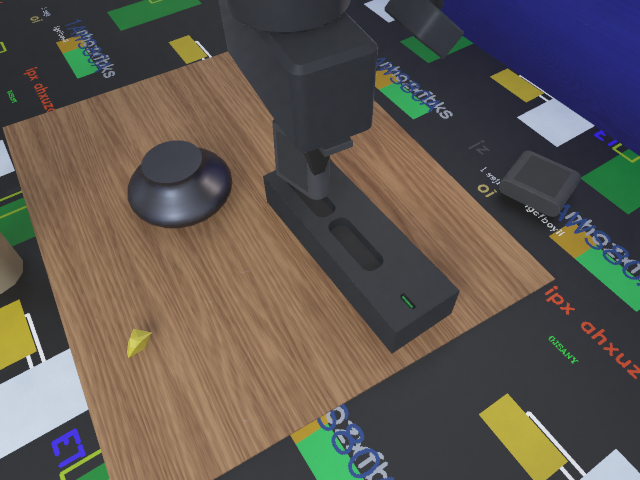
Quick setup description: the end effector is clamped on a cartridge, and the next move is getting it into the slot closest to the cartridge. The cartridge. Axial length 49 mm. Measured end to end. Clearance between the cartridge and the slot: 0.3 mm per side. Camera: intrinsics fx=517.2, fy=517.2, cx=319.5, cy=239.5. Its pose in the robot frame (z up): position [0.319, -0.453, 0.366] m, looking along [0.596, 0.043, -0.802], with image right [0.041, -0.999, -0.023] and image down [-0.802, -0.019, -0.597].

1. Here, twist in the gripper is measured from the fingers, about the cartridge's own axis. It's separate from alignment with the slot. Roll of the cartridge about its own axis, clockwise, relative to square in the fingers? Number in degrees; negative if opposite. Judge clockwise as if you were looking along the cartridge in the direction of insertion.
-12.6
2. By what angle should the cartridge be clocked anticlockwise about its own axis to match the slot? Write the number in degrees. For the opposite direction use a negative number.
-6.0
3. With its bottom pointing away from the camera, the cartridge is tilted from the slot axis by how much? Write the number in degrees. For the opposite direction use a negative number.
-13.3
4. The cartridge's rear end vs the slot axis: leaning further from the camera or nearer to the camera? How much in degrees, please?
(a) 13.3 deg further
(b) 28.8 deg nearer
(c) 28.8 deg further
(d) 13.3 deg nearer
a
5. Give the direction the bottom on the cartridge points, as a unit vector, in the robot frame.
[-0.23, 0.00, -0.97]
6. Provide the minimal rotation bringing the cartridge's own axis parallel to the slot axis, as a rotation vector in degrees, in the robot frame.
[0, -13, 0]
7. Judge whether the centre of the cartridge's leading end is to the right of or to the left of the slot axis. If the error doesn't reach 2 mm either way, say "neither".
Left
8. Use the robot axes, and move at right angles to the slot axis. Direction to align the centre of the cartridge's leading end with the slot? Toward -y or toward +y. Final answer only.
-y
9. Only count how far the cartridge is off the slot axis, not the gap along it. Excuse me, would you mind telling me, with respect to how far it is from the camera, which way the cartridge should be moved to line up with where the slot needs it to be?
Farther from the camera
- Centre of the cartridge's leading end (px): [302, 183]
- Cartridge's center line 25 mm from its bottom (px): [301, 156]
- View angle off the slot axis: 41.9 deg
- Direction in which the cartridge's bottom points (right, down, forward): [0.01, 0.77, 0.64]
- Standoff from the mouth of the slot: 17 mm
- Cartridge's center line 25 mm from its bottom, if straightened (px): [300, 161]
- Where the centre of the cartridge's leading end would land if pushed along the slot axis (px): [303, 196]
